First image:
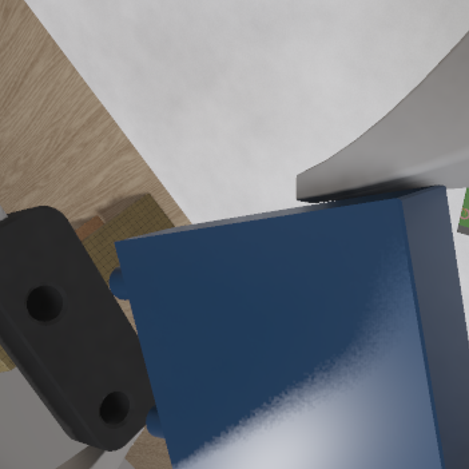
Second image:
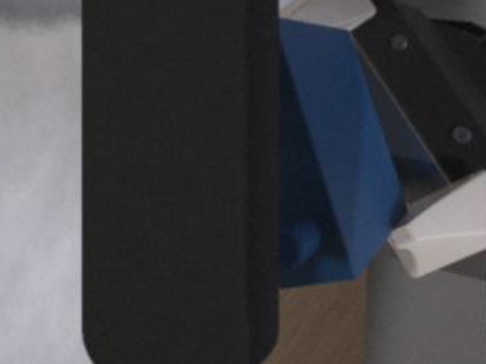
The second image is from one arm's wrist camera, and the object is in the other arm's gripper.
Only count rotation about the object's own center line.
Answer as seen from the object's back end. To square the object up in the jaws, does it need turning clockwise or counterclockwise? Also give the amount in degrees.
15° clockwise
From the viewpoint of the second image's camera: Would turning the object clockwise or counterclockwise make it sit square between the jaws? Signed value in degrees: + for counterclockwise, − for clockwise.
15
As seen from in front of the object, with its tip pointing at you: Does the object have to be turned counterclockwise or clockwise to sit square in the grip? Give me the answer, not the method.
Counterclockwise
